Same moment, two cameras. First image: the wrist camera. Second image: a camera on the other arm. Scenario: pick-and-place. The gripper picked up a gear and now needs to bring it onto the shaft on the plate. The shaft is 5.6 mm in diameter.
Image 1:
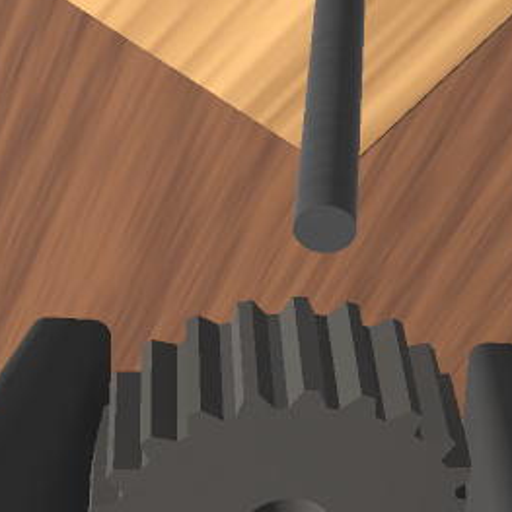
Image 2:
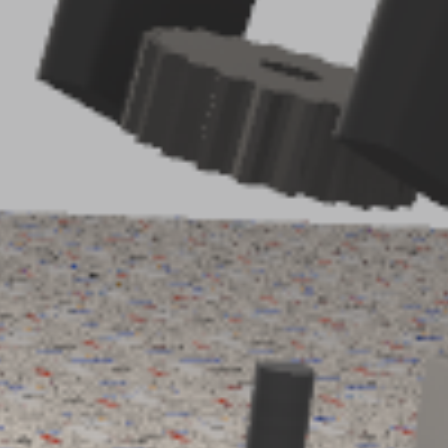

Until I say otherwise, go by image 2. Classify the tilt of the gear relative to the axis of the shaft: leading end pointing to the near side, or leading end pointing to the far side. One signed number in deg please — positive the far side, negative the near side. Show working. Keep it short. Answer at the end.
If it were straight, the gear would be seen about 84° from end-on
It's seen about 80° from end-on
Its tail end leans 84 - 80 = 4° to the near side, so its leading end points to the far side
Answer: 4
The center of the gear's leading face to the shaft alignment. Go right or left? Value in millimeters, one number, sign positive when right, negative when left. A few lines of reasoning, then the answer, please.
Leading end at (267, 161), shaft at (285, 366)
Gap along the axis ≈ 18.6 mm
Pushed straight on, it lands at (241, 363)
Its miss has a component of 44.1 px left
Scale that way ≈ 11.0 px/mm
Offset = 44.1 / 11.0 = 4.0 mm
Answer: 4.0
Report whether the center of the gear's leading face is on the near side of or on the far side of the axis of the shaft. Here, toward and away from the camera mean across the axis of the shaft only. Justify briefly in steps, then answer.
Image 2: leading end at (267, 161), shaft at (285, 366)
Image 1: leading end at (277, 429), shaft at (324, 229)
Let g be the gap along the axis, d the offset away from image 2's camera, and s the offset to the right in image 2
s ≈ -4.0 mm
In image 2 it looks 18.1 mm out along the axis: 0.98 g + 0.19 d = 18.1
In image 1 it looks 15.1 mm out along the axis: 0.68 g - 0.6 d - 0.42 s = 15.1
Solving: g = 18.7 mm, d = -1.2 mm
Answer: Near side
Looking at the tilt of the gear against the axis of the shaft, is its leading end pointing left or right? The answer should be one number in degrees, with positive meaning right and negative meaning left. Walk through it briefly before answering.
Leading end at (267, 161)
10 mm back along its center line: (296, 55)
If it were straight, that would be at (282, 51)
The difference has a component of 15.2 px right
At about 11.18 px/mm, that's 15.2 / 11.18 = 1.4 mm
Its tail end leans asin(1.4 / 10) = 8° that way, so its leading end points left
Answer: -8
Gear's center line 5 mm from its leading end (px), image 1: (282, 485)
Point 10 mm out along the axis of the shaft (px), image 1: (318, 315)
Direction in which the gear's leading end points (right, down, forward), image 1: [-0.12, -0.50, 0.86]
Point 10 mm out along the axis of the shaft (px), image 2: (299, 259)
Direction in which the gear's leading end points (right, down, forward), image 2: [-0.27, 0.95, 0.16]
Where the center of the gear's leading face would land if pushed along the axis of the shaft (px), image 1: (293, 255)
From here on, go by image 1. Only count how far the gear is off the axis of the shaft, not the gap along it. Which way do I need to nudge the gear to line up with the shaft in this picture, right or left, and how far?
Right, 2.5 mm
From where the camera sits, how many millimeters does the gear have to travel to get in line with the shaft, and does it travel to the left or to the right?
2.5 mm, to the right
